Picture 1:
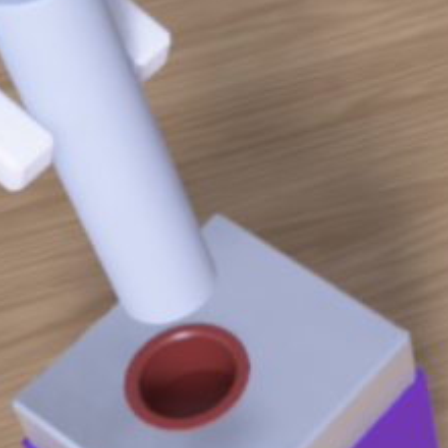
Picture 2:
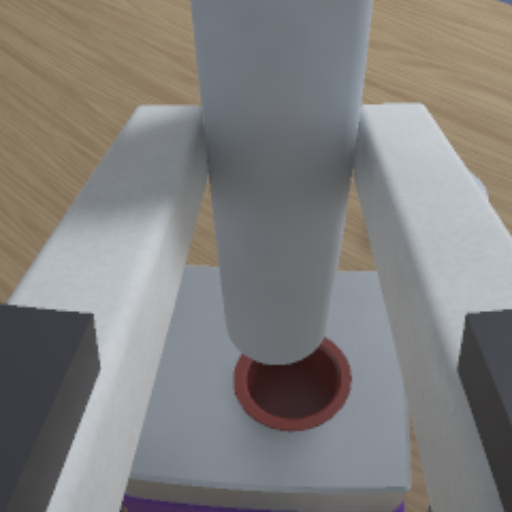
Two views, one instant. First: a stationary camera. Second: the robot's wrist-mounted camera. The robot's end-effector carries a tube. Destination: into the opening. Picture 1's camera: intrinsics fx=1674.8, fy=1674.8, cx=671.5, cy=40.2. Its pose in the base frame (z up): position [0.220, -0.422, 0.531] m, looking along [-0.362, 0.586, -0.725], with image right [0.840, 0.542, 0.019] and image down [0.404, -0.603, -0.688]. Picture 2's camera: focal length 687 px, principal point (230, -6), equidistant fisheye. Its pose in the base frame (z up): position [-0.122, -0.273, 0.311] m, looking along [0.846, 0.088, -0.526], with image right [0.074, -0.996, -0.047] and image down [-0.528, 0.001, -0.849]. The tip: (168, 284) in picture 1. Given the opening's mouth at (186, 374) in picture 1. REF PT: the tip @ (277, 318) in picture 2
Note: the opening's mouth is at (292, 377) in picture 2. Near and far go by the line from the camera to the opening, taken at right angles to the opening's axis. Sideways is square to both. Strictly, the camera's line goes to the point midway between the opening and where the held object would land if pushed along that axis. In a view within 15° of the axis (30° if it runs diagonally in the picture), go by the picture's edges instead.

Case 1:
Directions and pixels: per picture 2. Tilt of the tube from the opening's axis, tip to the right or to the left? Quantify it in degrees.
1° left

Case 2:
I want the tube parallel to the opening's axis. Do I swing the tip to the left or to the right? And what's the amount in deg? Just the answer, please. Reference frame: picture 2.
1° right

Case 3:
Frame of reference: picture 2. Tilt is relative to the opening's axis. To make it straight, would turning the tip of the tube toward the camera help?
Yes

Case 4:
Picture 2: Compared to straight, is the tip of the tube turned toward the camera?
No

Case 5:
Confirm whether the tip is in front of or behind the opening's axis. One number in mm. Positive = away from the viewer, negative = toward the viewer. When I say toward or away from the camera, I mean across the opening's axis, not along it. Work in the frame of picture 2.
-1.4
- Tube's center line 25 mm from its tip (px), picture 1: (142, 224)
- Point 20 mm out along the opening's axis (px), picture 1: (172, 334)
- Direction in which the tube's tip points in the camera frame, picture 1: [0.07, 0.72, 0.69]
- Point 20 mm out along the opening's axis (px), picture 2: (294, 346)
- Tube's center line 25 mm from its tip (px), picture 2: (278, 271)
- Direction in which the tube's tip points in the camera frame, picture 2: [0.04, 0.79, 0.61]
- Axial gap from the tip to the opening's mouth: 37.1 mm
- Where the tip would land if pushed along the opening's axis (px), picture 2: (276, 381)
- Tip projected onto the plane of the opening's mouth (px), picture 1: (194, 360)

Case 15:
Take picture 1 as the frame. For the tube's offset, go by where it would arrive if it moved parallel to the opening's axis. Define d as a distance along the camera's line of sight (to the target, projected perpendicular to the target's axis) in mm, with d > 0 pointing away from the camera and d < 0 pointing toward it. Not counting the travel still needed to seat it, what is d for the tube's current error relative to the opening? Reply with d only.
3.5
